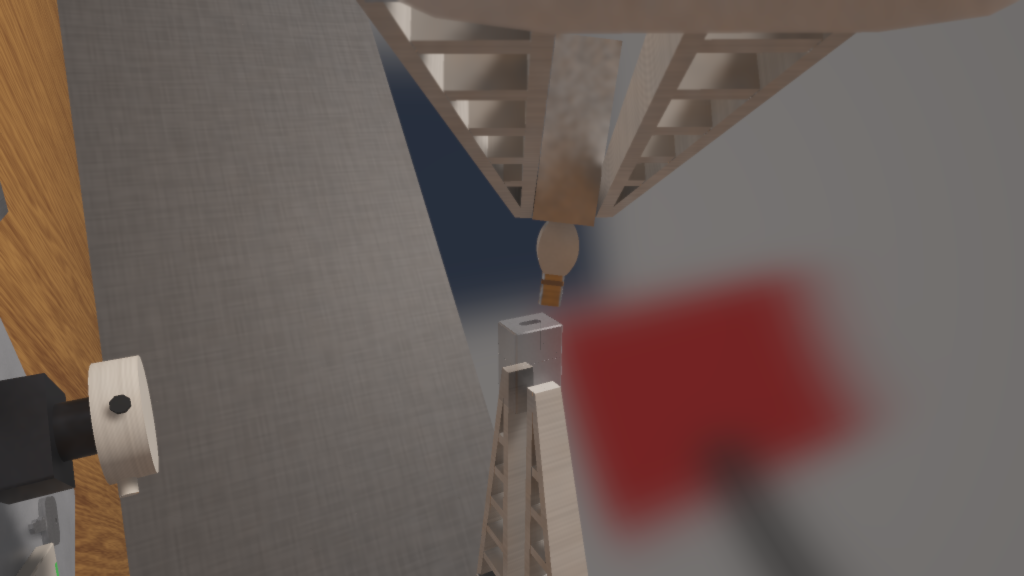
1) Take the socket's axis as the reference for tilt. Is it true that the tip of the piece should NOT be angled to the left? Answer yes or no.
yes
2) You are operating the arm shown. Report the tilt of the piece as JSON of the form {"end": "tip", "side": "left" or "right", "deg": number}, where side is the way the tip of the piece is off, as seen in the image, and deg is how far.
{"end": "tip", "side": "left", "deg": 7}
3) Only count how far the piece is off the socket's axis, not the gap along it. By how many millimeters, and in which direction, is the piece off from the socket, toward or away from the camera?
6.2 mm toward the camera
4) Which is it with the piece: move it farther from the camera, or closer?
Move it farther from the camera, 6.2 mm.
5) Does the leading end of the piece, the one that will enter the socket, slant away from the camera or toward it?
toward
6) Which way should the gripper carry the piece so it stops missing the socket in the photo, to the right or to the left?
It should carry it to the left.
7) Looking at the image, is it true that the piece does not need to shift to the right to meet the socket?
Yes
